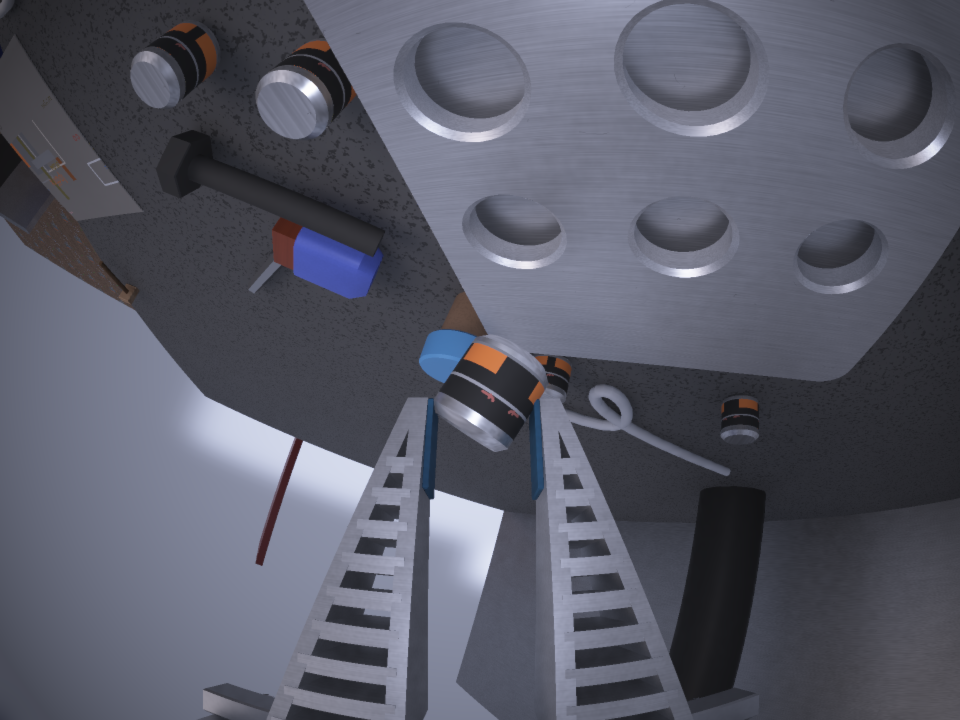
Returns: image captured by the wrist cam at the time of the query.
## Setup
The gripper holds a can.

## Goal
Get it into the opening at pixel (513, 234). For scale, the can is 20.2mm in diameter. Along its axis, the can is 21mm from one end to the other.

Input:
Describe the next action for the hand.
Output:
Tilt the can's rear end 18 degrees right and 11 degrees towards the camera, pivoting on its leading end. Move the can 7.6 mm left and 15.8 mm towards the camera. Then push it straight in.
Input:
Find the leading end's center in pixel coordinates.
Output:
(515, 355)
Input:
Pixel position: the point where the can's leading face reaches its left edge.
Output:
(486, 337)
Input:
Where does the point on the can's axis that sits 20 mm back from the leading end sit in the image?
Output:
(468, 427)
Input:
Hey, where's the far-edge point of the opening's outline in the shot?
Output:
(507, 263)
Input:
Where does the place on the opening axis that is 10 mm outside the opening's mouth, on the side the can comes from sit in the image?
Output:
(503, 267)
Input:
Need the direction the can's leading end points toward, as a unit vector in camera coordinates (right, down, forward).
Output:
[0.55, -0.81, 0.20]
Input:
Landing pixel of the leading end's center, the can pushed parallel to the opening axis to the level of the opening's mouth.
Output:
(533, 281)
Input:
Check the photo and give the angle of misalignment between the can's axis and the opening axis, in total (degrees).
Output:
21 degrees
